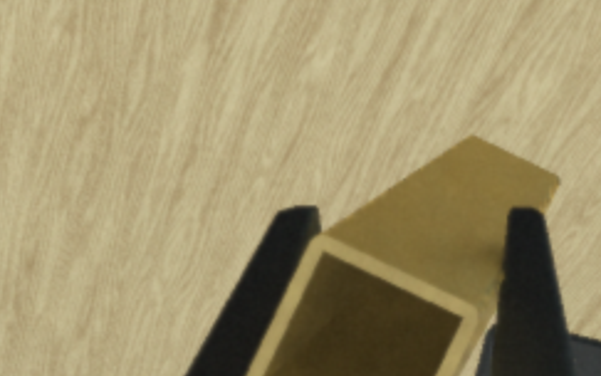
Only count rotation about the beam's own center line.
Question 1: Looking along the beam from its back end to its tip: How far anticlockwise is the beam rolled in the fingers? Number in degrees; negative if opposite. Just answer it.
-25
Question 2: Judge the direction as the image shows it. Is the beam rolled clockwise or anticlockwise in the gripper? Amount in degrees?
25° clockwise
